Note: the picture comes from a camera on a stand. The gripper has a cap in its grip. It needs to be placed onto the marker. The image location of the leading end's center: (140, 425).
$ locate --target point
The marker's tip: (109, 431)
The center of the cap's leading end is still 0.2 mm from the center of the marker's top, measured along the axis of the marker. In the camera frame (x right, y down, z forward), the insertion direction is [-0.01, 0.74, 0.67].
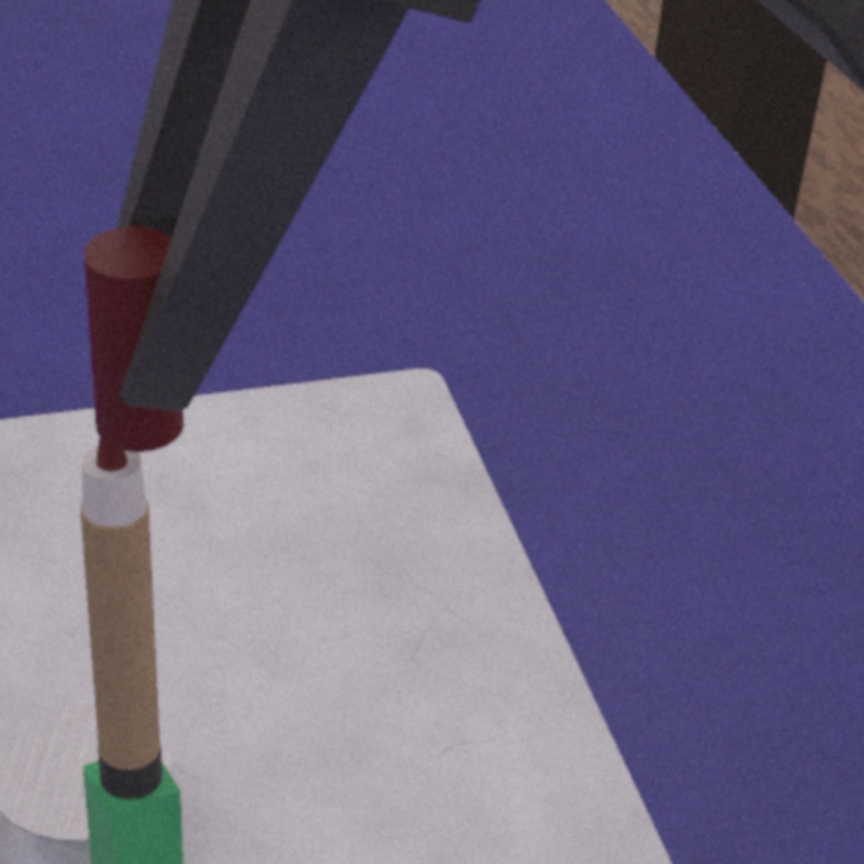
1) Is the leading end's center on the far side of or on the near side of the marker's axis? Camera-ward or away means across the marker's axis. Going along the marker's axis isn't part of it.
far side
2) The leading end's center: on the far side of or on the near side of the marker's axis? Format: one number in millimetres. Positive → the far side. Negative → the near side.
1.2
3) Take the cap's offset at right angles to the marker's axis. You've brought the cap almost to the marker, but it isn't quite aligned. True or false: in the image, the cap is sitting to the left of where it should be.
False
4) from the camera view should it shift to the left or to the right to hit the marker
to the left
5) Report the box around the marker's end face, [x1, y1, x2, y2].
[99, 425, 119, 437]
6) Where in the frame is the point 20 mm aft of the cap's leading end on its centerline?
(136, 349)
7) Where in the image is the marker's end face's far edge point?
(109, 425)
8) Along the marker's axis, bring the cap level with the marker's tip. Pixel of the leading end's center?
(140, 426)
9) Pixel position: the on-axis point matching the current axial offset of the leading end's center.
(109, 430)
